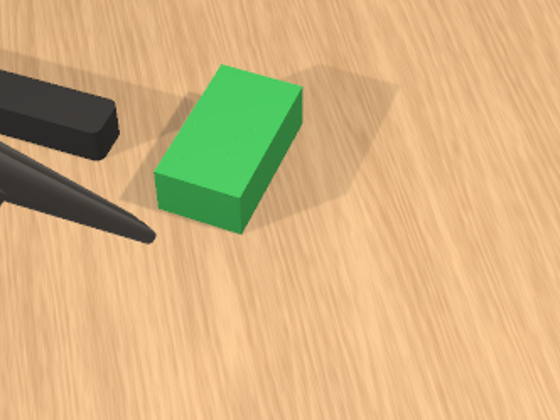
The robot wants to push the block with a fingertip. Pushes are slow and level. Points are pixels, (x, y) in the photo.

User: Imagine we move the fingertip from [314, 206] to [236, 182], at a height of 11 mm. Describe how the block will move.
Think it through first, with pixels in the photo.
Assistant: In the photo, it goes mostly left.
The center of mass is at [231, 146].
The push's line passes below the center of mass.
Pushing left, below the center of mass, turns it clockwise.
Answer: It slides, and turns clockwise by about 25° (seen from above).
